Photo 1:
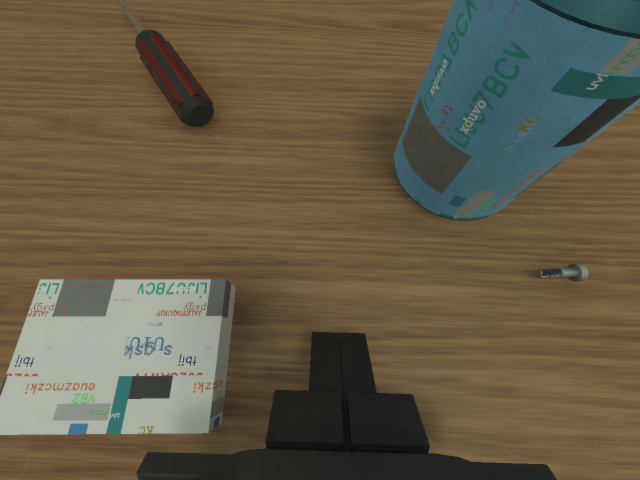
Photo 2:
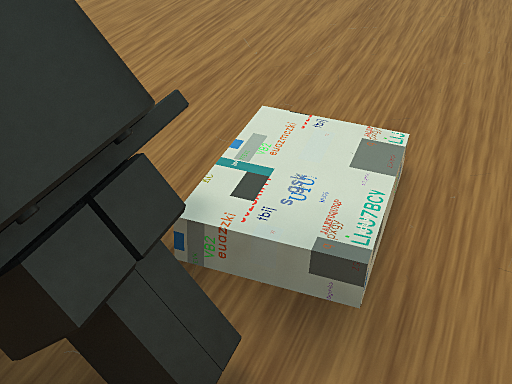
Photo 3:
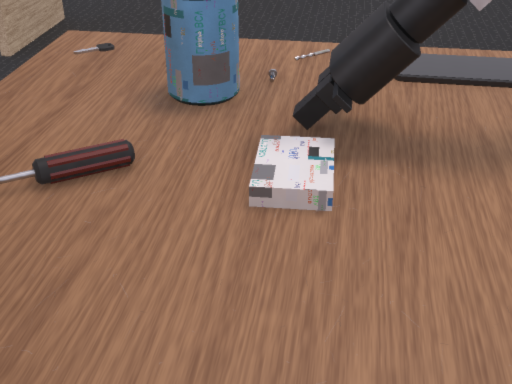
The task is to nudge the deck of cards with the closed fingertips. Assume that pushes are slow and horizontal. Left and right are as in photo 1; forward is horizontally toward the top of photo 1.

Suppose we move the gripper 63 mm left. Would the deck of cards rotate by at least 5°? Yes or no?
No

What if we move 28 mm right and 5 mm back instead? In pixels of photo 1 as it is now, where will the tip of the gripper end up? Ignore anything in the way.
[399, 360]

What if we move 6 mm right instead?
[349, 348]
